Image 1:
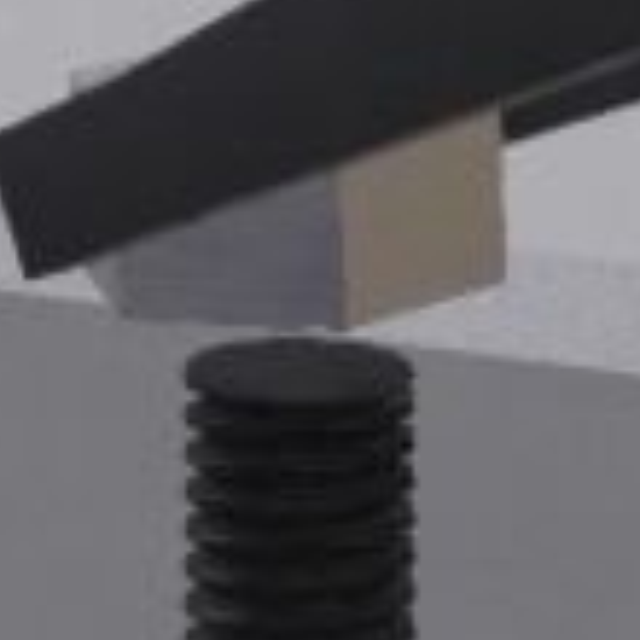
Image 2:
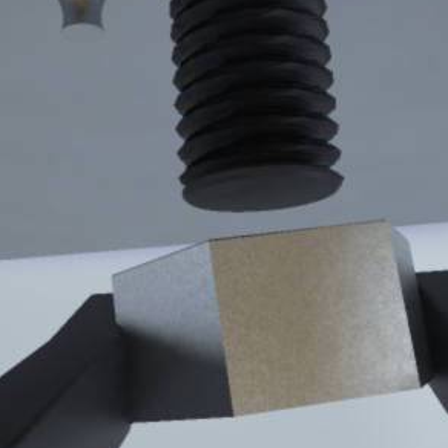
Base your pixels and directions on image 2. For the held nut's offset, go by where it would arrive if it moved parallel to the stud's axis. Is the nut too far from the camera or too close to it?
Too far from the camera, by 1.6 mm.
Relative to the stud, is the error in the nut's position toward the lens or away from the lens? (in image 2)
Away from the lens
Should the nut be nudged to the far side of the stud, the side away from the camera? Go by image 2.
No
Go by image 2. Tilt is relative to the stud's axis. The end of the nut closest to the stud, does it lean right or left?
It leans left.
